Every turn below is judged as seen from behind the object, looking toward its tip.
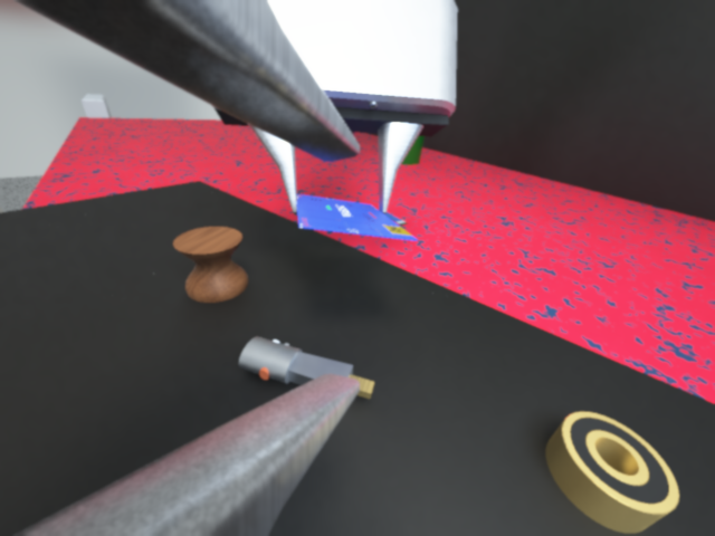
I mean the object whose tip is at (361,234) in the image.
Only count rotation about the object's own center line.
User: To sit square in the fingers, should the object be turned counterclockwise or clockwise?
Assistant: clockwise
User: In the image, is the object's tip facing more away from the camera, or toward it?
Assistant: toward
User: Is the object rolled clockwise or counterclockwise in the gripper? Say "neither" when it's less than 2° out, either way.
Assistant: counterclockwise
